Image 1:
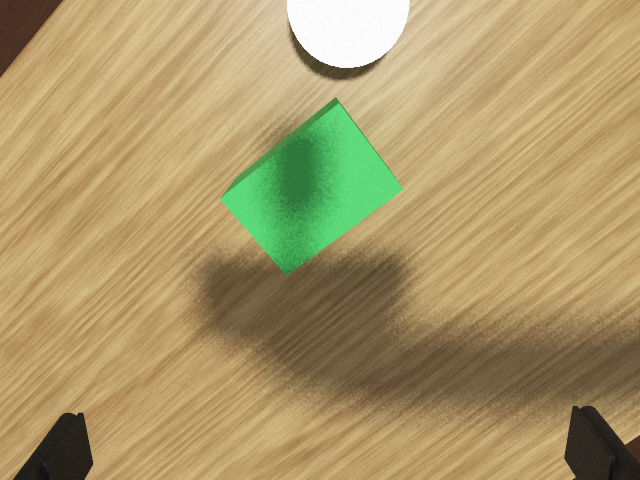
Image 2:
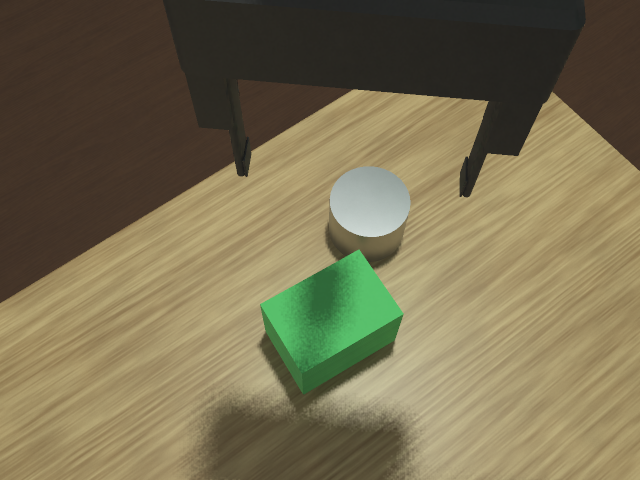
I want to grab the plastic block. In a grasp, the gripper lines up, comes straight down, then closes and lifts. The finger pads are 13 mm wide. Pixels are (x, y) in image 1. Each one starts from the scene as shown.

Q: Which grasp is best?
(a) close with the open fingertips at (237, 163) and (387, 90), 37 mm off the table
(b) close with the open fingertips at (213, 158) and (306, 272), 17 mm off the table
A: (b)
